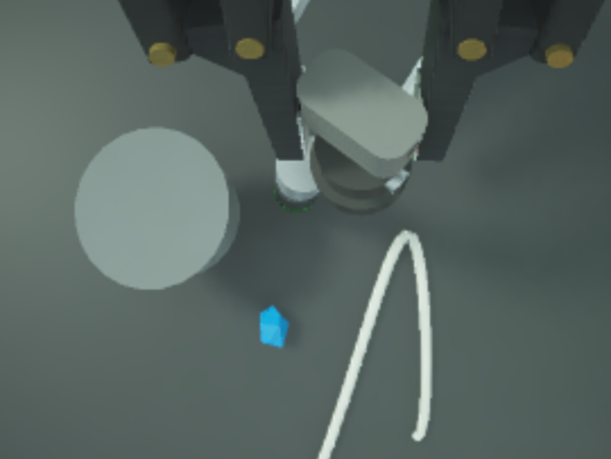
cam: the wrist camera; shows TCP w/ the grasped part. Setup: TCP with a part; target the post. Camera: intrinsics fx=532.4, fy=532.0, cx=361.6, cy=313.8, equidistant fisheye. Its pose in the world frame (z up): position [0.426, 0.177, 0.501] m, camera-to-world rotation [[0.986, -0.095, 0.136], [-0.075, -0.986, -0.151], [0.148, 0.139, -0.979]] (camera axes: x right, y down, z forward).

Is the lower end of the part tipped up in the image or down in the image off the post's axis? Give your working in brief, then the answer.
Lower end at (360, 169)
50 mm back along its center line: (361, 113)
If it were straight, that would be at (397, 137)
The difference has a component of 22.9 px up in the image
At about 4.79 px/mm, that's 22.9 / 4.79 = 4.8 mm
Its top leans asin(4.8 / 50) = 6° that way, so its lower end points down in the image
So: Down
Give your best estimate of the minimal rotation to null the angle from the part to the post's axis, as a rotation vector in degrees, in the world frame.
[6, 8, 0]
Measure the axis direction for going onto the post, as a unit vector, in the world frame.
[0.00, 0.00, -1.00]
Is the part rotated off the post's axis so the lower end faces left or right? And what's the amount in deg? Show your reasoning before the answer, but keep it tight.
Lower end at (360, 169)
50 mm back along its center line: (361, 113)
If it were straight, that would be at (397, 137)
The difference has a component of 35.2 px left
At about 4.93 px/mm, that's 35.2 / 4.93 = 7.1 mm
Its top leans asin(7.1 / 50) = 8° that way, so its lower end points right
So: Right, 8 deg
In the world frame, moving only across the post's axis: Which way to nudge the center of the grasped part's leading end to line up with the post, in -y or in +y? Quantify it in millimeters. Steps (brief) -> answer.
Move right ≈ -16.2 mm, along [1.00, -0.08, 0.00]
Move down in the image ≈ -1.8 mm, along [-0.08, -1.00, 0.00]
y: -16.2 × -0.08 + -1.8 × -1.0 = 3.1 mm
So: +y, 3.1 mm
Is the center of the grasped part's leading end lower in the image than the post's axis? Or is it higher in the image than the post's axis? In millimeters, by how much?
Lower, 1.8 mm
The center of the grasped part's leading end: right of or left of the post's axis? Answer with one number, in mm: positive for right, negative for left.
16.2
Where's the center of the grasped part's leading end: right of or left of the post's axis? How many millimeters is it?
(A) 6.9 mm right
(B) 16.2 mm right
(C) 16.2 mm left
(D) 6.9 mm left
B
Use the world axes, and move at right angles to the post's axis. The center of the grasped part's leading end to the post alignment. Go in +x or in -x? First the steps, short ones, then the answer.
Move right ≈ -16.2 mm, along [1.00, -0.08, 0.00]
Move down in the image ≈ -1.8 mm, along [-0.08, -1.00, 0.00]
x: -16.2 × 1.0 + -1.8 × -0.08 = -16.1 mm
So: -x
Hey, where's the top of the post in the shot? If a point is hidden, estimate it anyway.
(304, 163)
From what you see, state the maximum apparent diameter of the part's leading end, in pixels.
95 px
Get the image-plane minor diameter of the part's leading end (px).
91 px
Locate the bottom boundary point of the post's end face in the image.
(304, 192)
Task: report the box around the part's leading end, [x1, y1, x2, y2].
[313, 124, 408, 215]
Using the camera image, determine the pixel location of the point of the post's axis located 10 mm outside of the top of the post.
(306, 158)
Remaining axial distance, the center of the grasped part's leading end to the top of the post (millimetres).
Unclear from nearly end-on: about 0 to 8 mm. A look from the side would settle it.
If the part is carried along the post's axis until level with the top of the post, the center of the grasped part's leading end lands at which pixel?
(359, 170)
